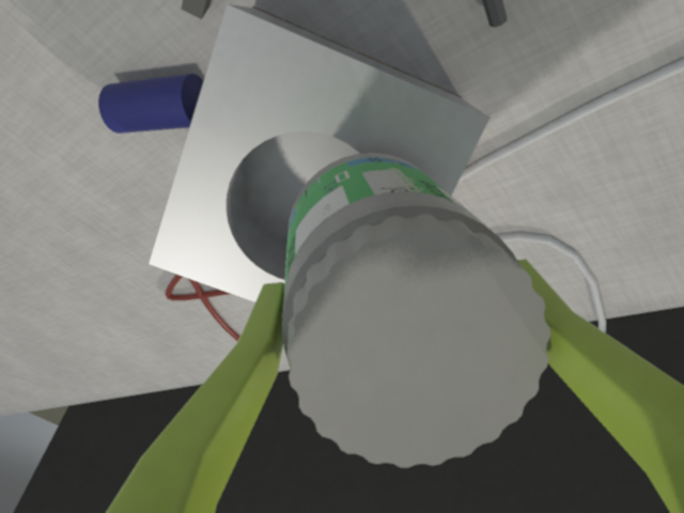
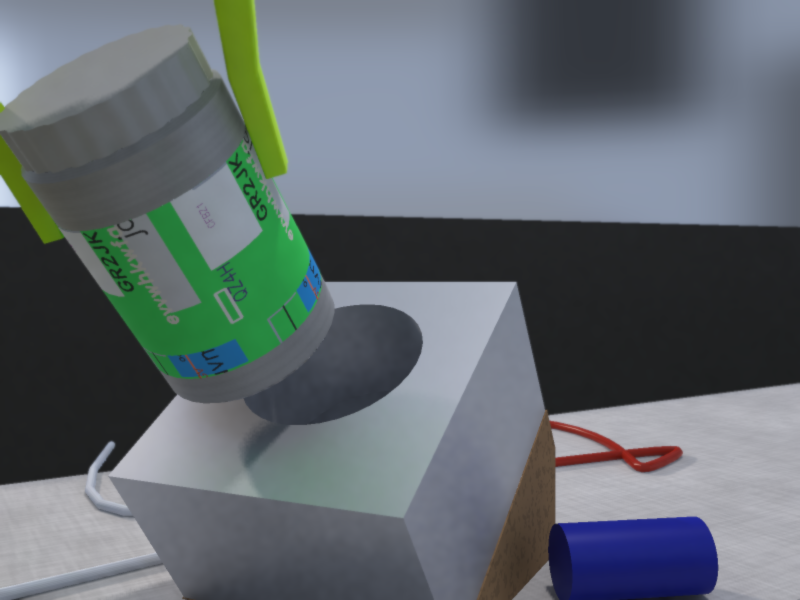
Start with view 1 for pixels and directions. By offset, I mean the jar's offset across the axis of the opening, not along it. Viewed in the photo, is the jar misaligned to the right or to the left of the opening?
Right

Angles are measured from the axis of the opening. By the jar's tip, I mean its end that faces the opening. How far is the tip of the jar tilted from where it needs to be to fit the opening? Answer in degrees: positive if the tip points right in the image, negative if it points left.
-4°

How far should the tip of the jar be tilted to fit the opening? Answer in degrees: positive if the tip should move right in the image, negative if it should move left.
+4°

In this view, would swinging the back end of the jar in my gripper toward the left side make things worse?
No

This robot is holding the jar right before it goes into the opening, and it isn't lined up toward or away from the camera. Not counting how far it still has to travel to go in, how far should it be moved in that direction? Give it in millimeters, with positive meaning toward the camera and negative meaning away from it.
+3.2 mm

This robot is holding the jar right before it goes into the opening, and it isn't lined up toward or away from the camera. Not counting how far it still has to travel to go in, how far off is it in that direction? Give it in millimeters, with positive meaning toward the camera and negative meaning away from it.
-3.2 mm

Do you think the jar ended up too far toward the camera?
No

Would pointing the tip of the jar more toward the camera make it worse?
No

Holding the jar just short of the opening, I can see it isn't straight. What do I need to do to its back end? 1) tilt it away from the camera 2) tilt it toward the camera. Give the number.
1
